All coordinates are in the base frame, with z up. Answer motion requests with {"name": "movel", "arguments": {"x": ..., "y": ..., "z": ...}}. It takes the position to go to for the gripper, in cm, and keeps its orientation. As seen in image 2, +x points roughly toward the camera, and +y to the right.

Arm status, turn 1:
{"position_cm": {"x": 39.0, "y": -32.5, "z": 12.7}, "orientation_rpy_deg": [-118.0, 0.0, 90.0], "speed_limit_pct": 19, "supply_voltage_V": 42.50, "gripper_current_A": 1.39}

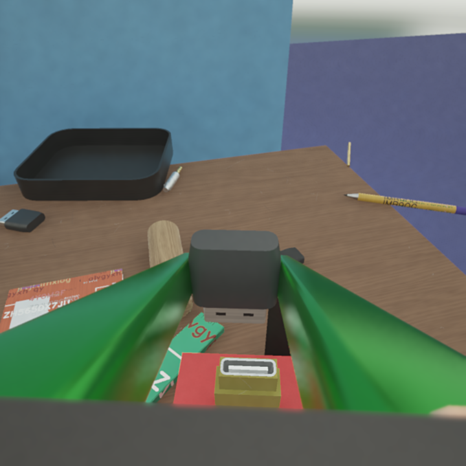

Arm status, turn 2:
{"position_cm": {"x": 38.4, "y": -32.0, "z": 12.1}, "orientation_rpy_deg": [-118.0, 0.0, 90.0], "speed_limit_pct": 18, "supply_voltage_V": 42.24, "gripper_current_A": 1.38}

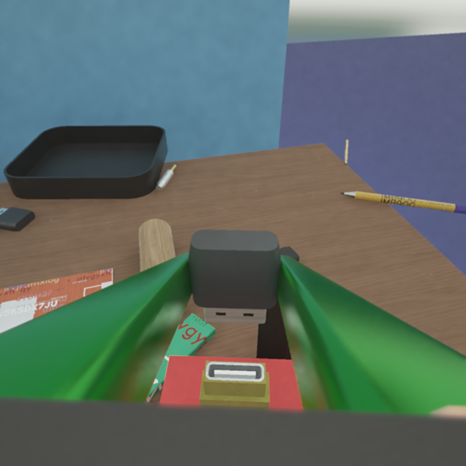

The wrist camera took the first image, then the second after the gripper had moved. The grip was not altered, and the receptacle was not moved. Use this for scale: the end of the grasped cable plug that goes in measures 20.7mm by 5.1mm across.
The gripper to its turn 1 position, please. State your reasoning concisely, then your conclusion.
Now at {"x": 38.4, "y": -32.0, "z": 12.1}
Move by {"x": 0.6, "y": -0.5, "z": 0.6}
x: 38.4 + 0.6 = 39.0
y: -32.0 - 0.5 = -32.5
z: 12.1 + 0.6 = 12.7
Final answer: {"name": "movel", "arguments": {"x": 39.0, "y": -32.5, "z": 12.7}}

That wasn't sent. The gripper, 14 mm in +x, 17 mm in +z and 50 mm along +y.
{"name": "movel", "arguments": {"x": 39.8, "y": -27.0, "z": 13.8}}

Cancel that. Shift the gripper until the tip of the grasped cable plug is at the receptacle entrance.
{"name": "movel", "arguments": {"x": 38.4, "y": -32.0, "z": 8.7}}
